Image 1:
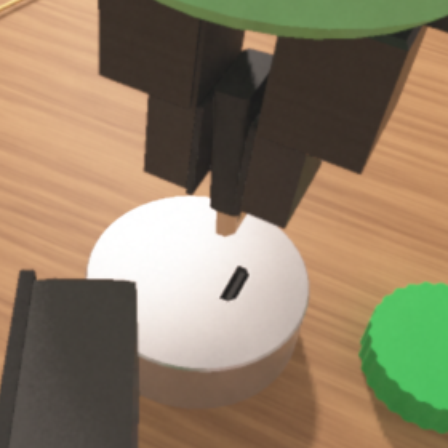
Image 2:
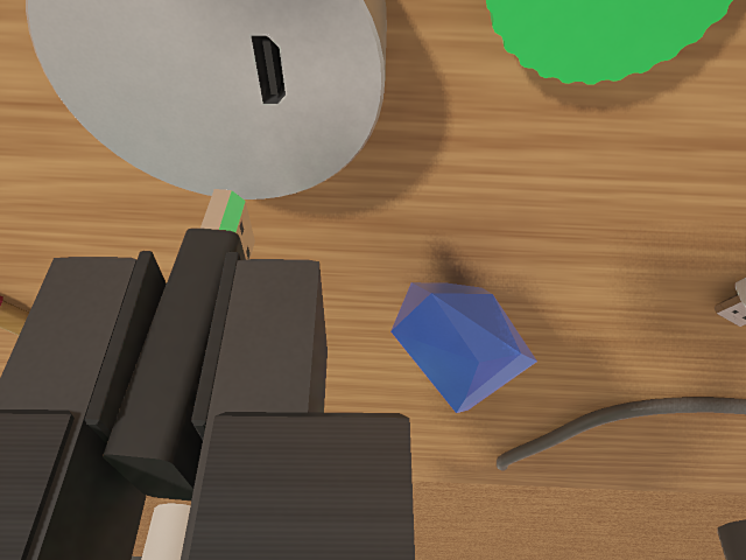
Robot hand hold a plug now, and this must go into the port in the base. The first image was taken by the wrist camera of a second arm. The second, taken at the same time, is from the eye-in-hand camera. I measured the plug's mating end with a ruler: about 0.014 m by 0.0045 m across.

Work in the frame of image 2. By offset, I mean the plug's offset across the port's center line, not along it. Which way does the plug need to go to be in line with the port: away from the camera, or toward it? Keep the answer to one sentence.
It needs to go toward the camera.

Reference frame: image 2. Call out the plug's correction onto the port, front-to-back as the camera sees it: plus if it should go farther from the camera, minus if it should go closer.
-7 mm

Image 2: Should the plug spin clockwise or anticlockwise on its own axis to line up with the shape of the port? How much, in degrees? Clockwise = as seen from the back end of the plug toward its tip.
anticlockwise, 1°

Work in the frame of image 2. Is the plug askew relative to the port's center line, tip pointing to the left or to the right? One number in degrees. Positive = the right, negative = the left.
3

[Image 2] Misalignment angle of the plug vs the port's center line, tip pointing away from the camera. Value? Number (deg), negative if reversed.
-2

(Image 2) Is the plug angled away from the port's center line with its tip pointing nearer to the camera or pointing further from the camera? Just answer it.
nearer

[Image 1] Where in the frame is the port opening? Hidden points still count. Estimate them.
(235, 284)

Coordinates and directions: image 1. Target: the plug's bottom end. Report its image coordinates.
(234, 219)

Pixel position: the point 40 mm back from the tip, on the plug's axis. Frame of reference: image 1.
(246, 81)

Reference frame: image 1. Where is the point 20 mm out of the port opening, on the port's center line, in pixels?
(244, 237)

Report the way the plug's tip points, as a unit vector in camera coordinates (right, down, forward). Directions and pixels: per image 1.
[0.02, 0.61, 0.79]

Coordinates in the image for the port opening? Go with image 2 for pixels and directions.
(269, 71)

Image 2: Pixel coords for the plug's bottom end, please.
(237, 219)

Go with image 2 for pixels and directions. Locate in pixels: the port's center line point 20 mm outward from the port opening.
(252, 141)

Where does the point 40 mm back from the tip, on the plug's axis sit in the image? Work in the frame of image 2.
(161, 464)

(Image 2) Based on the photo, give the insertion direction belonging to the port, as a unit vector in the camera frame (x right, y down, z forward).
[0.03, -0.80, 0.60]

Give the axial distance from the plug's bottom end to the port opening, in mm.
32 mm

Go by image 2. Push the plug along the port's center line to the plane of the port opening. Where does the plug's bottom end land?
(265, 100)

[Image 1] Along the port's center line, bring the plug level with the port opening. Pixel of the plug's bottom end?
(221, 297)
